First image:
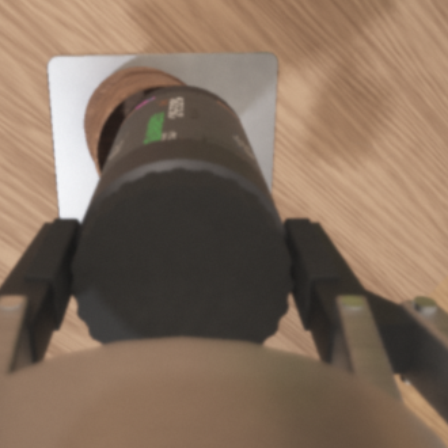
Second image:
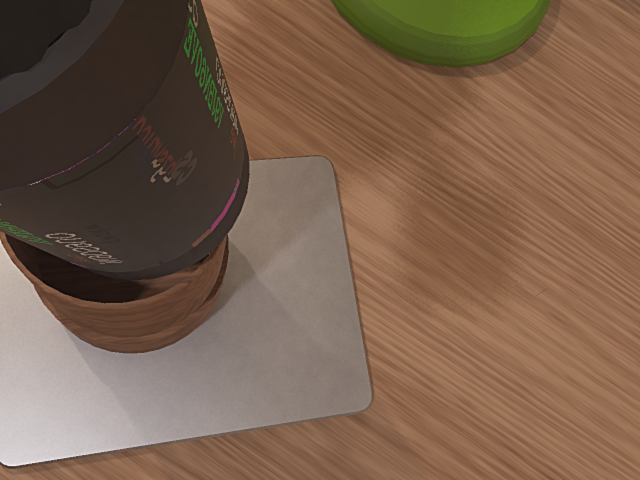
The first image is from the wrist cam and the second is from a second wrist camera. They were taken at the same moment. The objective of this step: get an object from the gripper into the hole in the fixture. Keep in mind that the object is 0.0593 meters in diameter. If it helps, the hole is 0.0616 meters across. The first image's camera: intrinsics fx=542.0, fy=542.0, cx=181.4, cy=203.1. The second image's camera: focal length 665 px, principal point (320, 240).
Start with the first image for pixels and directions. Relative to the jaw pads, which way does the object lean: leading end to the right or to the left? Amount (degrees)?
0.0 deg
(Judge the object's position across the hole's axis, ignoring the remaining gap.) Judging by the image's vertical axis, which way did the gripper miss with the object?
Up
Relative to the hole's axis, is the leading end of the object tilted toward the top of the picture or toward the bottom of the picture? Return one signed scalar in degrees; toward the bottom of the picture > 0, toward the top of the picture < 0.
-4.1
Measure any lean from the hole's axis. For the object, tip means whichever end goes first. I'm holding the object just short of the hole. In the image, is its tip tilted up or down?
Up
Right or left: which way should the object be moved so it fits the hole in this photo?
left
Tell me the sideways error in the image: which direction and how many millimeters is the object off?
Right, 8 mm
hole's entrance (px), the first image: (163, 153)
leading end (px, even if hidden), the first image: (181, 149)
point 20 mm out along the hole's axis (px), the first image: (170, 163)
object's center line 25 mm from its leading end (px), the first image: (181, 166)
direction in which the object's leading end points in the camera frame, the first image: [0.00, -0.38, 0.92]
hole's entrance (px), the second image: (116, 195)
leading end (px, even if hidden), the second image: (142, 174)
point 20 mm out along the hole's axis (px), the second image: (109, 167)
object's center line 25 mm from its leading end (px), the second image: (115, 143)
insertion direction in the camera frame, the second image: [-0.19, 0.29, 0.94]
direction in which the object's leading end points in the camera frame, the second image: [0.00, 0.20, 0.98]
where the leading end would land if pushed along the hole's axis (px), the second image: (144, 183)
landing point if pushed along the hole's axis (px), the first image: (178, 146)
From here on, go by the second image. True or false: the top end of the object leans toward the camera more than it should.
True
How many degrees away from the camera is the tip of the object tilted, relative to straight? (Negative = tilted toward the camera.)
2.8°
